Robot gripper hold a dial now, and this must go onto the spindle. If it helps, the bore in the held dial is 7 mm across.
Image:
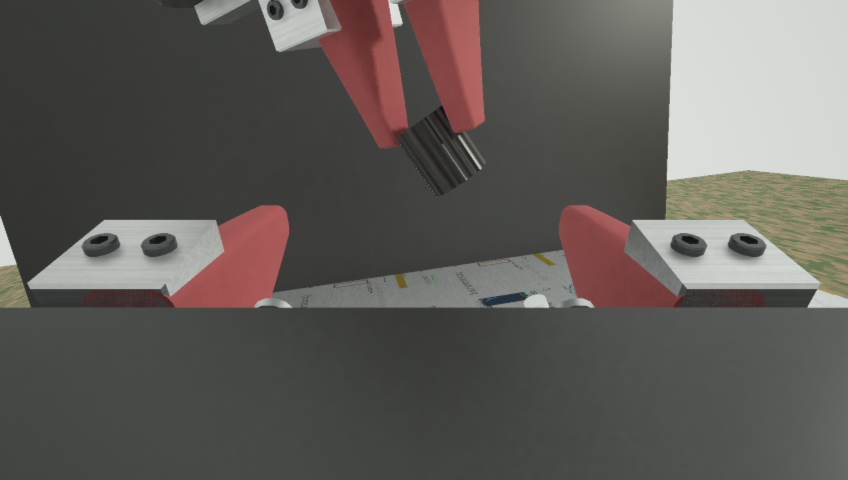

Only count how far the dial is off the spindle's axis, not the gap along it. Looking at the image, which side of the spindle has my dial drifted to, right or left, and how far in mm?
Left, 7.2 mm
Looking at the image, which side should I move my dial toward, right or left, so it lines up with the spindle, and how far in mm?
Right, 7.2 mm
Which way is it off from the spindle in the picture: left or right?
Left
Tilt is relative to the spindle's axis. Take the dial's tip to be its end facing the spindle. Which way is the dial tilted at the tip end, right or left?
Right
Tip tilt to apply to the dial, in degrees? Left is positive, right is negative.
+13°
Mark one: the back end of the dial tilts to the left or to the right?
left
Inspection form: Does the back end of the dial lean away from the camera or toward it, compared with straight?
The back end leans 6° away from the camera.
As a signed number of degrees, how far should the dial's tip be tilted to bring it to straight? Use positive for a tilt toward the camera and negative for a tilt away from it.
-6°
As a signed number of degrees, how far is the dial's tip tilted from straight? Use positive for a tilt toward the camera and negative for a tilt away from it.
+6°
